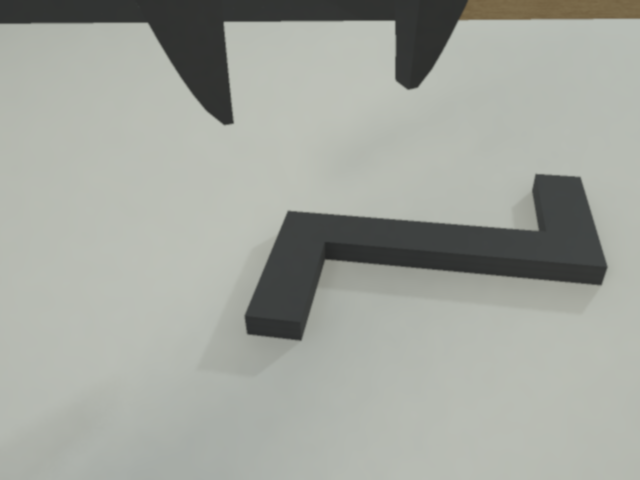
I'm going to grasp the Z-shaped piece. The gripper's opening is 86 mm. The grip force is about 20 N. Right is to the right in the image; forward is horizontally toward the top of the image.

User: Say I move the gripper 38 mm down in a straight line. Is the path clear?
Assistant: Yes.
